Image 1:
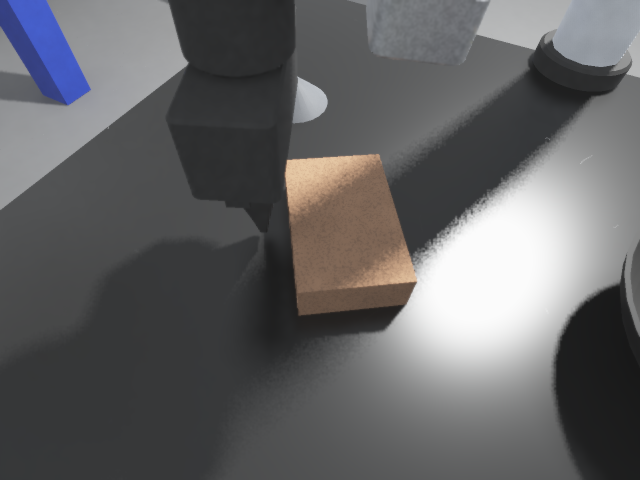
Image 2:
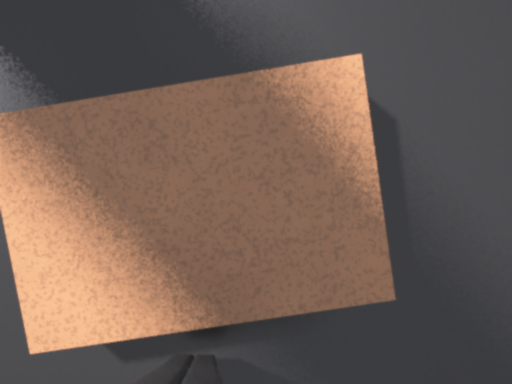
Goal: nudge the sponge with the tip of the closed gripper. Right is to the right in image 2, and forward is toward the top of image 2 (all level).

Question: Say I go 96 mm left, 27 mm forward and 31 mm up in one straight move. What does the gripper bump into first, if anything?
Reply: The sponge
